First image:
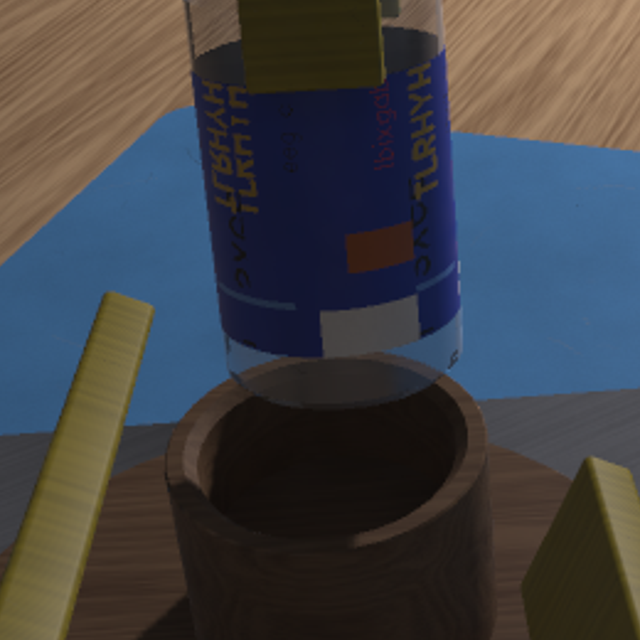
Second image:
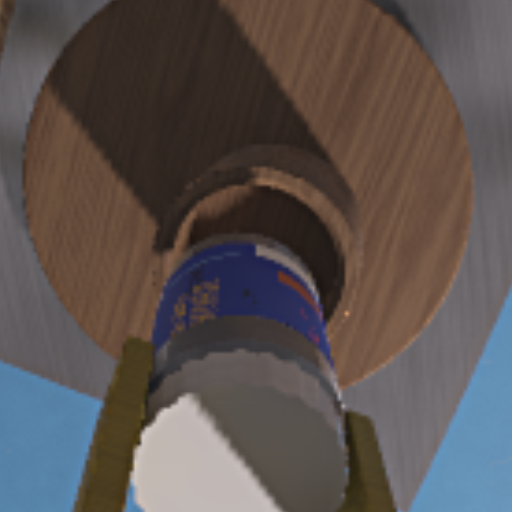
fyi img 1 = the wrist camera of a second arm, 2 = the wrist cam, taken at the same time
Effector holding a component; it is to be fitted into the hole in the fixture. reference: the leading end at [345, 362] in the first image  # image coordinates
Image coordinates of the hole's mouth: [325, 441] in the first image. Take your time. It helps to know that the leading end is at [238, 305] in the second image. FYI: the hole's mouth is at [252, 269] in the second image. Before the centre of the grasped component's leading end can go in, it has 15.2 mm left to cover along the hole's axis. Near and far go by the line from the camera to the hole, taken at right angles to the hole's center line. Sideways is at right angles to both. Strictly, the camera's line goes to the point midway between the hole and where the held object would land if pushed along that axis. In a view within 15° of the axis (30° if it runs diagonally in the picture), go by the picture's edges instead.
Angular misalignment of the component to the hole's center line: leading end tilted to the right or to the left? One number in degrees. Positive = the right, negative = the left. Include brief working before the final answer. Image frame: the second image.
Leading end at [238, 305]
50 mm back along its center line: [239, 406]
If it were straight, that would be at [191, 389]
The difference has a component of 50.8 px to the right
At about 5.33 px/mm, that's 50.8 / 5.33 = 9.5 mm
Its back end leans asin(9.5 / 50) = 11° that way, so its leading end points to the left
Answer: -11

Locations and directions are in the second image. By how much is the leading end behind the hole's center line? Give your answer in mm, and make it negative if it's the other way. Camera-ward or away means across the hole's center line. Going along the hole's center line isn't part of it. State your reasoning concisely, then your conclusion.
The second image: leading end at [238, 305], hole at [252, 269]
The first image: leading end at [345, 362], hole at [325, 441]
Let g be the gap along the axis, d the offset away from the second image's camera, and s the offset to the right in the second image
s ≈ 1.5 mm
In the second image it looks 9.2 mm out along the axis: 0.32 g + 0.95 d - 0.01 s = 9.2
In the first image it looks 12.1 mm out along the axis: 0.79 g - 0.17 d + 0.59 s = 12.1
Solving: g = 15.2 mm, d = 4.6 mm
Answer: 4.6
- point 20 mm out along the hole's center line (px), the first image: [312, 342]
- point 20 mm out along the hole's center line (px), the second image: [238, 292]
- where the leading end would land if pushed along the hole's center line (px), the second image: [249, 286]
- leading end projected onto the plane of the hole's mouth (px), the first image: [353, 437]
